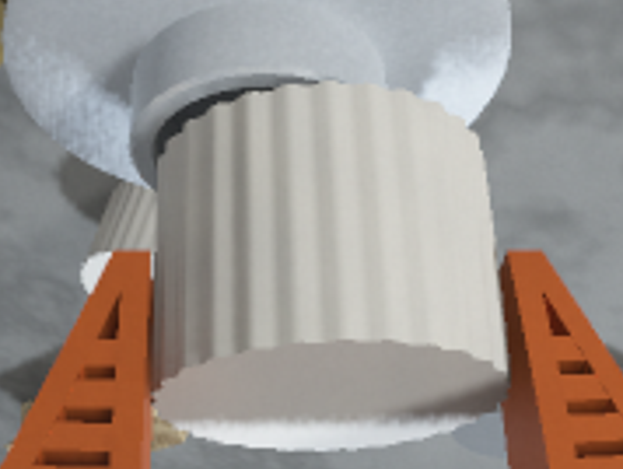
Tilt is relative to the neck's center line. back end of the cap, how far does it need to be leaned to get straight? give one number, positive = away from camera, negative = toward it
-4°
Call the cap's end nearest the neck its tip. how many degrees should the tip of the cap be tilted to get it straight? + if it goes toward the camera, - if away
-4°
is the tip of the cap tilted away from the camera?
no
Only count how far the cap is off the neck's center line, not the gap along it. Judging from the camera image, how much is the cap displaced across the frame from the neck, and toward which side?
6.3 mm toward the right
